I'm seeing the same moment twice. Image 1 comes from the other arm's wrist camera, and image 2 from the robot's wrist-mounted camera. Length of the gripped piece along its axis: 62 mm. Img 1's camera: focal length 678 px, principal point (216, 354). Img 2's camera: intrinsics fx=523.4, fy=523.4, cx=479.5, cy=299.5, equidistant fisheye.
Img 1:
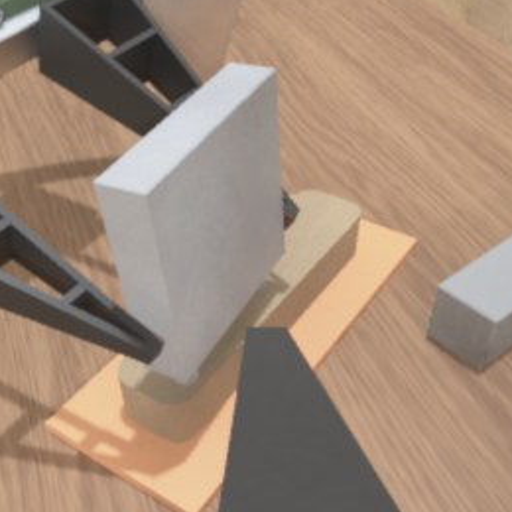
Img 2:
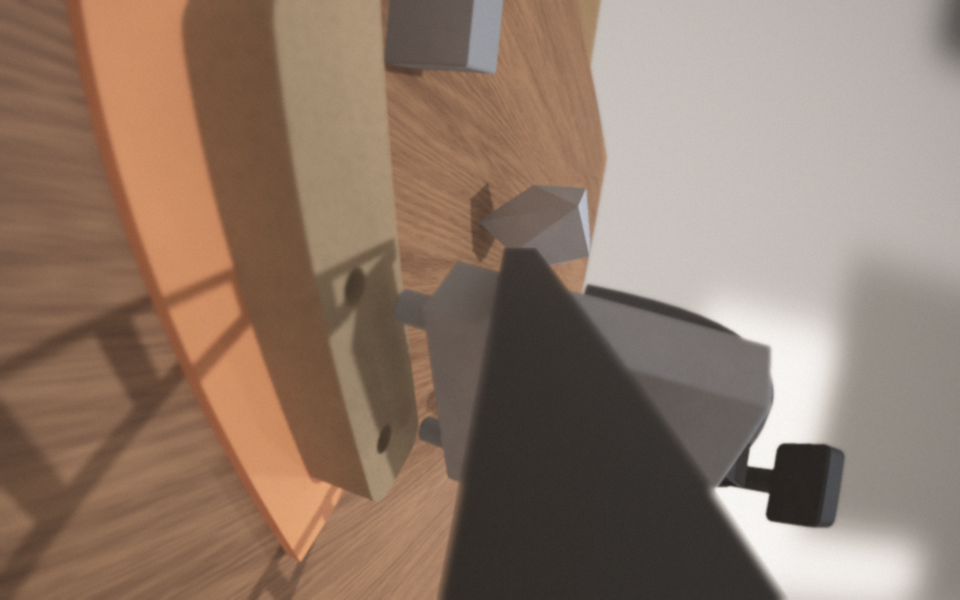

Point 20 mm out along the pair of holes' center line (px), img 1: (208, 254)
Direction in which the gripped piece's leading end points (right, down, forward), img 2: [-0.92, -0.26, 0.31]
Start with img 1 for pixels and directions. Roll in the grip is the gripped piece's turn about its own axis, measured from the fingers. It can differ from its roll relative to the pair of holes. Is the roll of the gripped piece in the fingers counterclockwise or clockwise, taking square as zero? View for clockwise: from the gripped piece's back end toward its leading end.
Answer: Counterclockwise
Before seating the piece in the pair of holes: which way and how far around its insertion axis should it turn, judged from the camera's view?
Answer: clockwise 6°
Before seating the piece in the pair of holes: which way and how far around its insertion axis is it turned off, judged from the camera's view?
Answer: counterclockwise 6°
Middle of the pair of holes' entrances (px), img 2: (370, 373)
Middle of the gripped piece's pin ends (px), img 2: (413, 374)
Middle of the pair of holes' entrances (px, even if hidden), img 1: (212, 308)
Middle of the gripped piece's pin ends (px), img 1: (222, 329)
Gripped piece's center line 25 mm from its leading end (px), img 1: (212, 258)
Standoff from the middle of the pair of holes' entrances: 3 mm
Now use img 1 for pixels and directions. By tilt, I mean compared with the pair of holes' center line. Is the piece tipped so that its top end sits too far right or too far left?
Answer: left
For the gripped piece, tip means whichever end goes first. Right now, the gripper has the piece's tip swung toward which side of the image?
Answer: Right
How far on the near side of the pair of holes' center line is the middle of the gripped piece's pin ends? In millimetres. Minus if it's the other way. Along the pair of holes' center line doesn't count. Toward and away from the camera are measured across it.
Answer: 12
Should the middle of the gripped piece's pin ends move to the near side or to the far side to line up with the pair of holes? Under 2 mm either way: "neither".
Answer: Far side
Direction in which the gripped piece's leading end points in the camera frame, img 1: [0.11, 0.69, 0.71]
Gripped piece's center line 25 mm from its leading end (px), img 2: (528, 413)
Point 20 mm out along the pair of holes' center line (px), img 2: (472, 402)
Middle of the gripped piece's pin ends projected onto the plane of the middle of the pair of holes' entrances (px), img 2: (398, 370)
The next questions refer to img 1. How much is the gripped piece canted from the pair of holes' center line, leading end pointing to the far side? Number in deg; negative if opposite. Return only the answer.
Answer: -1
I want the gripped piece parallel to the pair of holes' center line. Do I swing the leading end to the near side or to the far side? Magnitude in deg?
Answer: 1° to the far side
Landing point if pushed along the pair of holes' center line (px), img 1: (223, 337)
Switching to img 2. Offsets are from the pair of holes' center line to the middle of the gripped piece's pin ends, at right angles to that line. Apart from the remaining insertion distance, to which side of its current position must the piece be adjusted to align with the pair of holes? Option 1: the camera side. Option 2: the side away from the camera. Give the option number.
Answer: 1
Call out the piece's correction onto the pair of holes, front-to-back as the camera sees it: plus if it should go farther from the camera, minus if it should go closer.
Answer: -12 mm
